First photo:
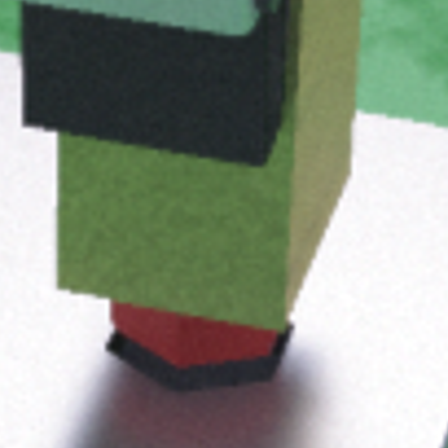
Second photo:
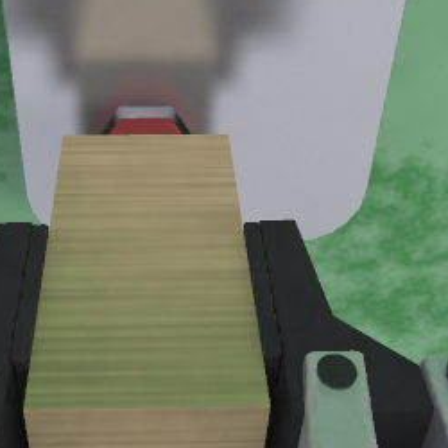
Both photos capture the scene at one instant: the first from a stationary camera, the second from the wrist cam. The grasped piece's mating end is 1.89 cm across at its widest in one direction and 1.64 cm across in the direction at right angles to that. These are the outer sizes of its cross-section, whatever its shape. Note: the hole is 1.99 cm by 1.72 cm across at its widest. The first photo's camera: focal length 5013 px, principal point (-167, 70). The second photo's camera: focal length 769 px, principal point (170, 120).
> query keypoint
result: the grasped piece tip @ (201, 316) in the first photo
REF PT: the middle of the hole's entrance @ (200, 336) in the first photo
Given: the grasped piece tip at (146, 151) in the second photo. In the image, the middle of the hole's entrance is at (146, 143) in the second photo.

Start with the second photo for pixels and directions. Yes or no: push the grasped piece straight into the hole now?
Yes. It's lined up and straight, so guide it straight in.
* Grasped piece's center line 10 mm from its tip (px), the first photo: (205, 233)
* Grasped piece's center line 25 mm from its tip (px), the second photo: (146, 244)
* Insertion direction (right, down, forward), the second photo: [-0.03, -0.58, 0.82]
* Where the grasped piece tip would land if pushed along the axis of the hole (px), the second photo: (146, 143)
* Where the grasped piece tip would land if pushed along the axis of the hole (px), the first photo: (200, 336)

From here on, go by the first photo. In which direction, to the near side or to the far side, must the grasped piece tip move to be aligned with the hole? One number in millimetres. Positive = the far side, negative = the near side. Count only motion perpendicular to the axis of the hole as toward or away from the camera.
0

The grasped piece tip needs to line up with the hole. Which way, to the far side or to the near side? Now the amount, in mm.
0 mm

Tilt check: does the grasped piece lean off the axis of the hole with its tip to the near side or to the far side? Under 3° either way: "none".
none
